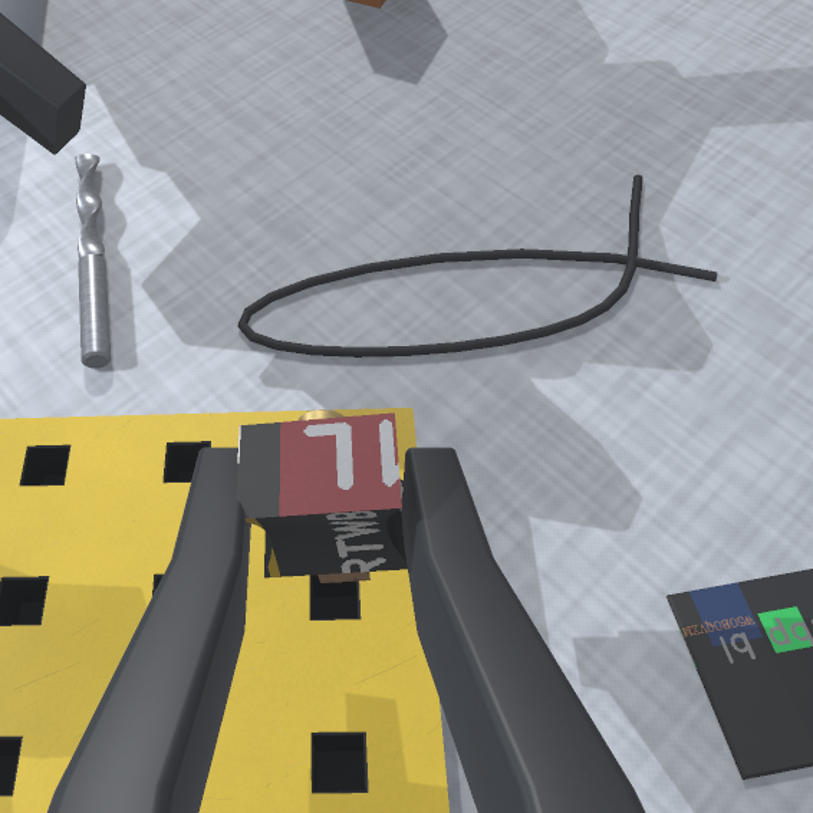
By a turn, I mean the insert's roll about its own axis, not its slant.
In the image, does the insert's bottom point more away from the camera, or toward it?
away
